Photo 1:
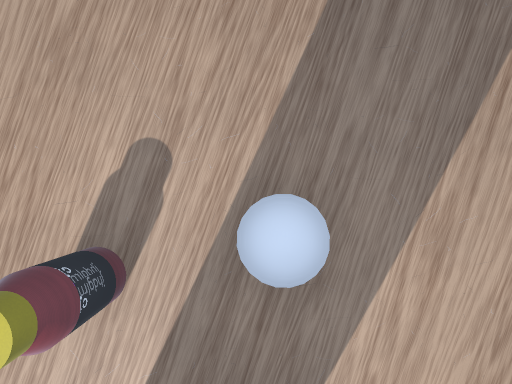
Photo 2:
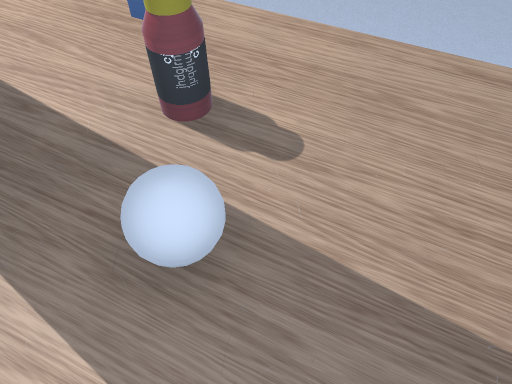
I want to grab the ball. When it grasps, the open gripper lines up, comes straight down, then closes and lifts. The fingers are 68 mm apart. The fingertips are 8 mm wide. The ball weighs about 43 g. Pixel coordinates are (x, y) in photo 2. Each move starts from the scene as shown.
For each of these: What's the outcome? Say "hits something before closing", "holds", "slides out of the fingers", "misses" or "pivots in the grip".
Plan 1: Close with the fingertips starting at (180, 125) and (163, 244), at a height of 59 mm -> misses
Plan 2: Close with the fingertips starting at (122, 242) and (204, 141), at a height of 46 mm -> slides out of the fingers
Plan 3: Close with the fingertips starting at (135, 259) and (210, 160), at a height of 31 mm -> holds
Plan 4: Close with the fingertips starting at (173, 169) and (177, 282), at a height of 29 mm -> holds
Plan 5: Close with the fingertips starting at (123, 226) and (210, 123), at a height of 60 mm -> misses
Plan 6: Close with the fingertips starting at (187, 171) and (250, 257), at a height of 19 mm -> slides out of the fingers
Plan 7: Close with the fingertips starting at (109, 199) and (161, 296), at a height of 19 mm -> slides out of the fingers
